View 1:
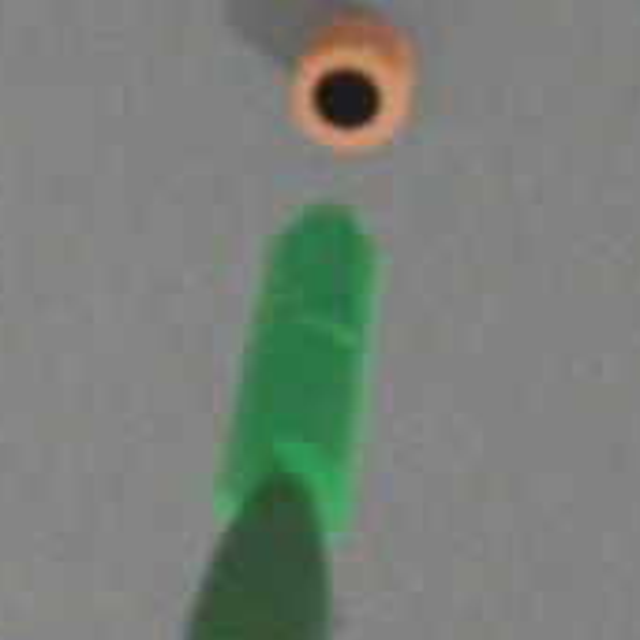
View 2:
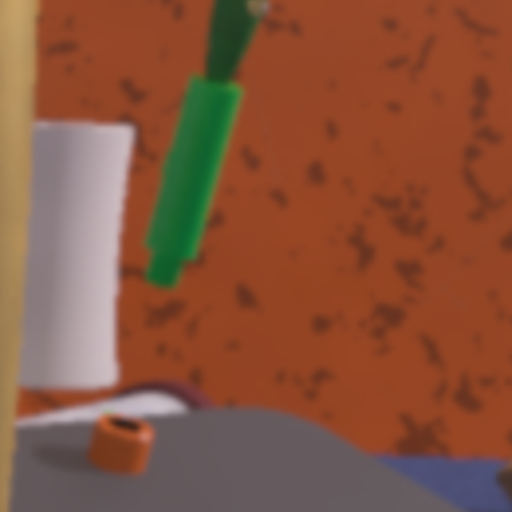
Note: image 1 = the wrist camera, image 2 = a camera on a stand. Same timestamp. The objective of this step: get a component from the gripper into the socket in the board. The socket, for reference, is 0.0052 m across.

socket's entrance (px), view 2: (125, 424)
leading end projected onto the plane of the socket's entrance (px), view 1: (365, 91)
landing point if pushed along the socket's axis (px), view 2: (125, 420)
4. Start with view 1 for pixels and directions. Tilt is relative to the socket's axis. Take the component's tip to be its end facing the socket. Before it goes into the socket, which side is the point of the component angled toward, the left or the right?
It's angled toward the left.
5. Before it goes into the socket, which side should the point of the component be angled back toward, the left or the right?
It should be angled back toward the right.
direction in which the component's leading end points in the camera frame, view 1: [0.03, -0.37, 0.93]
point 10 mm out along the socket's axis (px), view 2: (142, 357)
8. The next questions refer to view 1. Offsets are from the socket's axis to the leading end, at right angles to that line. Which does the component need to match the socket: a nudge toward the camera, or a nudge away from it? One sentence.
It needs a nudge away from the camera.
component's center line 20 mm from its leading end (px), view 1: (297, 407)
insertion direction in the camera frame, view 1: [0.07, -0.36, 0.93]
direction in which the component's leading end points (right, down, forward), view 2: [-0.26, 0.91, 0.33]
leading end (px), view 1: (328, 228)
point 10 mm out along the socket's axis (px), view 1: (328, 162)
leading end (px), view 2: (160, 283)
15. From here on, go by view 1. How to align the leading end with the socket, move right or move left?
left
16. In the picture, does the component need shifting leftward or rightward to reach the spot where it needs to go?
It needs shifting leftward.
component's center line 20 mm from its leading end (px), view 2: (199, 142)
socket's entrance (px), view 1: (346, 99)
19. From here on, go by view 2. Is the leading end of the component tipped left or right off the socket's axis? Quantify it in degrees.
1.4° left
